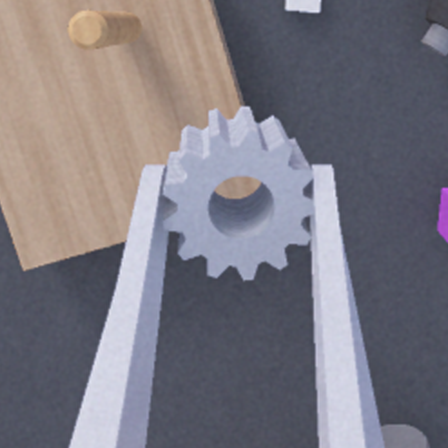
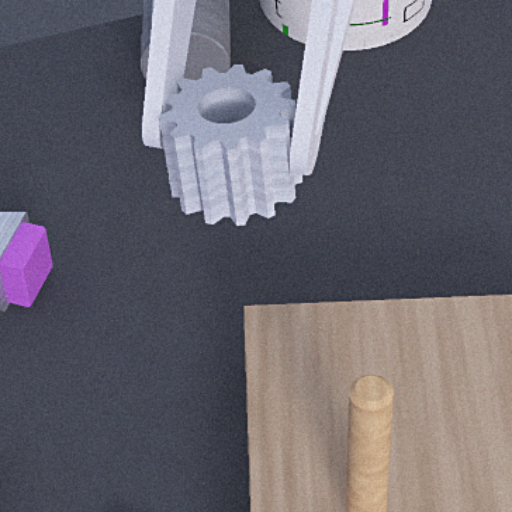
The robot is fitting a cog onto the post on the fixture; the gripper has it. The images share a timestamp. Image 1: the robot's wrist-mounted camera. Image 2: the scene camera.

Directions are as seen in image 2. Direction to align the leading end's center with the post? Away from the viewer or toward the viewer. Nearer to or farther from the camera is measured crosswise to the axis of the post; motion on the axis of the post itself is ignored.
Toward

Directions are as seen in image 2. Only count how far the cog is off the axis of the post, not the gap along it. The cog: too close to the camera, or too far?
Too far

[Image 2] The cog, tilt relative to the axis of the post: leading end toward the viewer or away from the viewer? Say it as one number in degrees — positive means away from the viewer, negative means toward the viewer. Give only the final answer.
-6

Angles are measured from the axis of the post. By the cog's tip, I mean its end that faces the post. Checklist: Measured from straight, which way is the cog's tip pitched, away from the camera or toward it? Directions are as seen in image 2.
The tip is pitched 6° toward the camera.

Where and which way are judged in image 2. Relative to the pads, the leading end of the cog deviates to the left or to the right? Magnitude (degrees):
Right, 6°

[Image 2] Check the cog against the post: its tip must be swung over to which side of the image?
Left

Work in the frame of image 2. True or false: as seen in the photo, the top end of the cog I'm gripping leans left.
True

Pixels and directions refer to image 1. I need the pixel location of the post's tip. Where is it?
(86, 30)

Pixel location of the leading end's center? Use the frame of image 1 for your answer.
(235, 171)

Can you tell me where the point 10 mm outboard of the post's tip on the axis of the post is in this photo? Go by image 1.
(74, 31)

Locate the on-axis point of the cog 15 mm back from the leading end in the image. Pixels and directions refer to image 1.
(239, 198)

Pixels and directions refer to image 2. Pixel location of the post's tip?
(371, 388)

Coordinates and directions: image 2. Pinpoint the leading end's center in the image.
(236, 181)

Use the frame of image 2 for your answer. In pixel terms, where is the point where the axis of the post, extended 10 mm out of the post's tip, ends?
(372, 357)

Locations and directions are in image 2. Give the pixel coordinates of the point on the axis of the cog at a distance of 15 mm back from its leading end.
(229, 122)

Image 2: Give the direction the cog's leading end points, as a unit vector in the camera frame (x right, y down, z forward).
[0.06, 0.69, 0.72]

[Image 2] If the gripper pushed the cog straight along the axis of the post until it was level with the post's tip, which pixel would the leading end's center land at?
(241, 259)

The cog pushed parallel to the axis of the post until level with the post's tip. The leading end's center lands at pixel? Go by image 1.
(238, 148)
